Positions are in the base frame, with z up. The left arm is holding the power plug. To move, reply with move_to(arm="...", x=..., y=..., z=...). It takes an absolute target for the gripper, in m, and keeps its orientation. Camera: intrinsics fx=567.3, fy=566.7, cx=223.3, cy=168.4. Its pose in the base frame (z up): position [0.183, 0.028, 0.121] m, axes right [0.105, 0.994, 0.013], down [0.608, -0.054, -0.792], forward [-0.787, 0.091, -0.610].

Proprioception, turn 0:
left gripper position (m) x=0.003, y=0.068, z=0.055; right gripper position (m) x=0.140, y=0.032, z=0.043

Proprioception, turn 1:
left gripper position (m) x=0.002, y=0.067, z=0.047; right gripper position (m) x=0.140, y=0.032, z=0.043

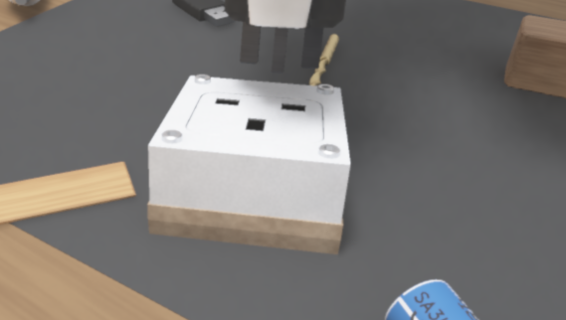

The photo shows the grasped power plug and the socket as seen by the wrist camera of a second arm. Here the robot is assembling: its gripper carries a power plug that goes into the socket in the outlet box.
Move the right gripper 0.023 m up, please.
move_to(arm="right", x=0.140, y=0.032, z=0.066)

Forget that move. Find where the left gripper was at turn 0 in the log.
x=0.003, y=0.068, z=0.055
